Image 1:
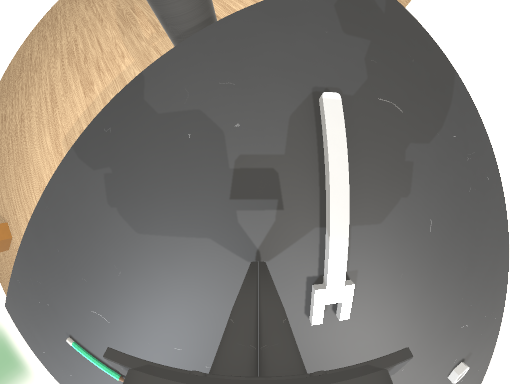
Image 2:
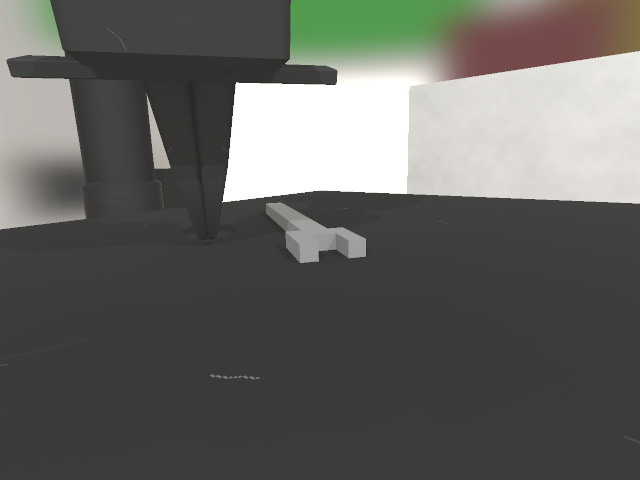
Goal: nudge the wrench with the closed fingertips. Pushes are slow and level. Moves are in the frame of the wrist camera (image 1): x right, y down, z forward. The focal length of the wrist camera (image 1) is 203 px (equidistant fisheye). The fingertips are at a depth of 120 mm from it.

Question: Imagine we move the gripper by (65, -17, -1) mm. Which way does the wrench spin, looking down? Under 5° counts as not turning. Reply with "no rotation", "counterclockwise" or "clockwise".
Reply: counterclockwise

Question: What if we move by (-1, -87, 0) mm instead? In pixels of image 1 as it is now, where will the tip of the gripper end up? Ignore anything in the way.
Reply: (255, 123)

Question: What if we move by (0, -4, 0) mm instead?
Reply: (258, 258)

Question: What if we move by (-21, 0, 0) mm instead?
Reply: (224, 264)
